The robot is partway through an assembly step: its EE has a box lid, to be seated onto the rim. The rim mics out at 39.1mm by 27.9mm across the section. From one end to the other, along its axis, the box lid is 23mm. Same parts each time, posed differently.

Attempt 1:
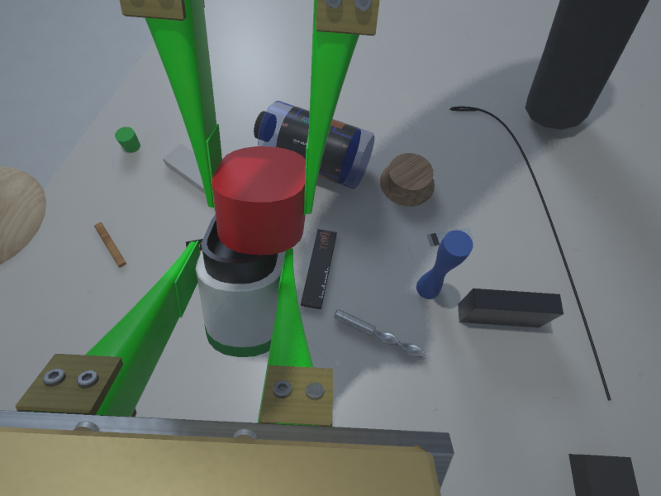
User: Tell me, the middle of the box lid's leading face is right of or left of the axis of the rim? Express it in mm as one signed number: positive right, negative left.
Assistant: 8.6
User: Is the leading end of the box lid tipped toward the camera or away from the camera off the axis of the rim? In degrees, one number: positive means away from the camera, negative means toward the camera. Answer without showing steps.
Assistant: 0.0
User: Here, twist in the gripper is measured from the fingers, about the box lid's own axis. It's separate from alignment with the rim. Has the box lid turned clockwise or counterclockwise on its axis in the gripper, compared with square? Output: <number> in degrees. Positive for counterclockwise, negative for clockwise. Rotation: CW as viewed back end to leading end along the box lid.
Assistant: -0.3

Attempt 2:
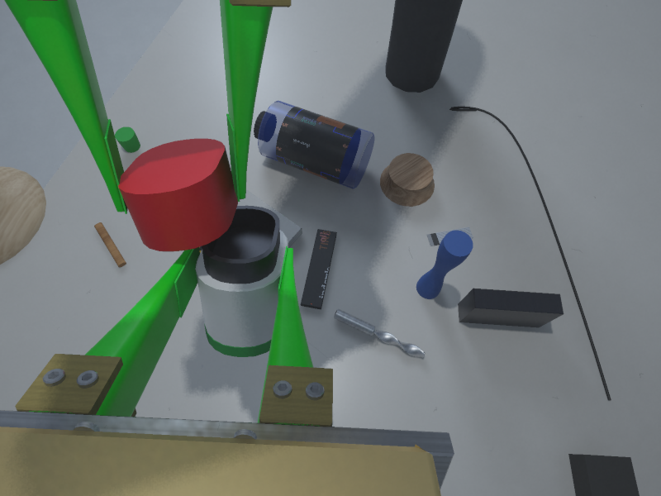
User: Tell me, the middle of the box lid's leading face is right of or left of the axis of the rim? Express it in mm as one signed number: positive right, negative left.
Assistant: -18.2
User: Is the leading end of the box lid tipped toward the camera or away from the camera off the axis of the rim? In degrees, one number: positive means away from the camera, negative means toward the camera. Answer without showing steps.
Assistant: -3.4
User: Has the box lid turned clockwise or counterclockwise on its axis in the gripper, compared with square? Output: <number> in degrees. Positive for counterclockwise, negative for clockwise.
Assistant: -18.0

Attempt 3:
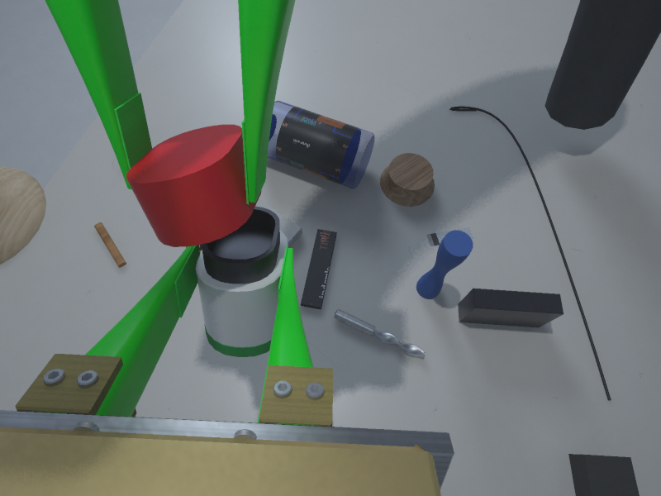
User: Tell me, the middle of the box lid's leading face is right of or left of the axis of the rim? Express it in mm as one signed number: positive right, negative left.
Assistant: -10.2
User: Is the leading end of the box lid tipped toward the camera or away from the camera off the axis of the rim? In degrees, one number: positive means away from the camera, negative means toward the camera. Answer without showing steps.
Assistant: -6.1
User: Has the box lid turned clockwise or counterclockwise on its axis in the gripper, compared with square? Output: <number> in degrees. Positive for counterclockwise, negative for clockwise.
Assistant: -0.1
